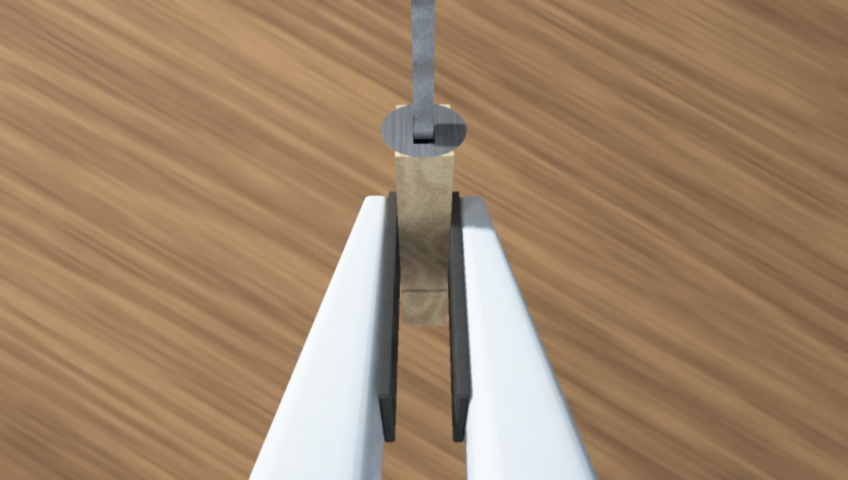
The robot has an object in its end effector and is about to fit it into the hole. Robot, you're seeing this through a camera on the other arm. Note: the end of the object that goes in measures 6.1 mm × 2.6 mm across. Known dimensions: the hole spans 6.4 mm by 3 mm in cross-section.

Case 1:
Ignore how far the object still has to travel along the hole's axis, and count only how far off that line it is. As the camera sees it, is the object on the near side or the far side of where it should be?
the near side
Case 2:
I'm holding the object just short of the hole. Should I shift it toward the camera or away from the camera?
I should shift it away from the camera.
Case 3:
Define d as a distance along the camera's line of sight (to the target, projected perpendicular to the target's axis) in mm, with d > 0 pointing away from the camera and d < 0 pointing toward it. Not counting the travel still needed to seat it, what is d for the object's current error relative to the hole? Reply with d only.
-1.4
